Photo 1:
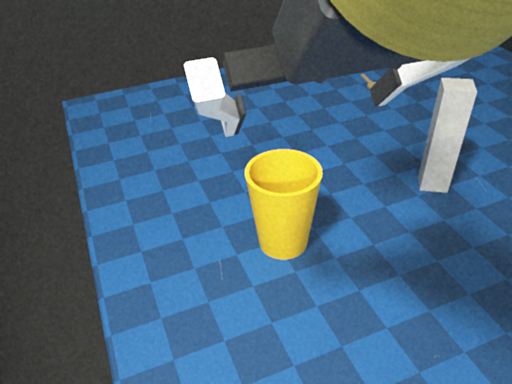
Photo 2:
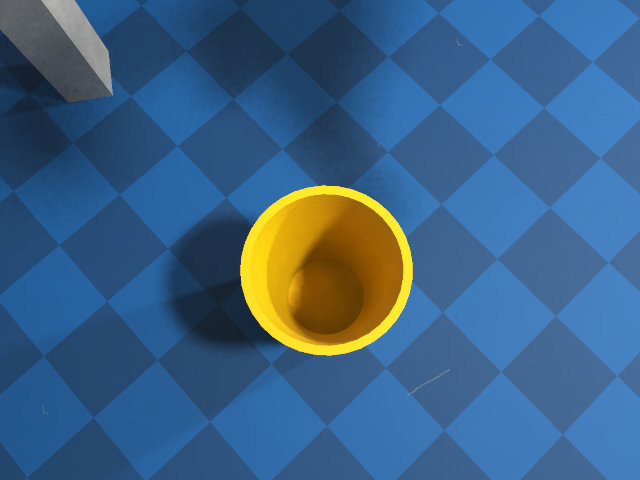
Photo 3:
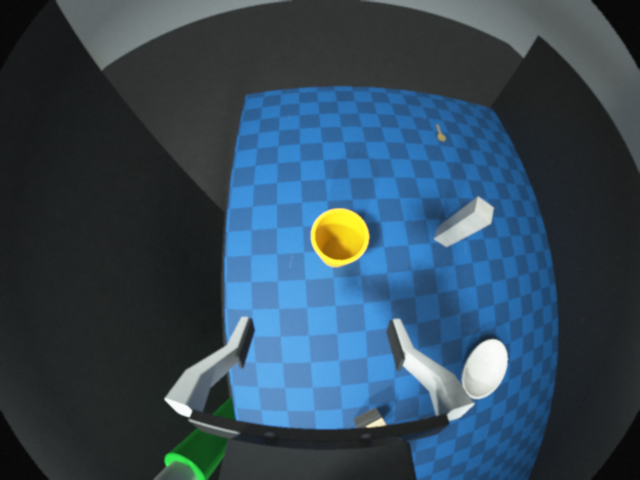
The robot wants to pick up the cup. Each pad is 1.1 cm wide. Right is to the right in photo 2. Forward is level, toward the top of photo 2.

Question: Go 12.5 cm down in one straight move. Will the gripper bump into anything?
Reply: No
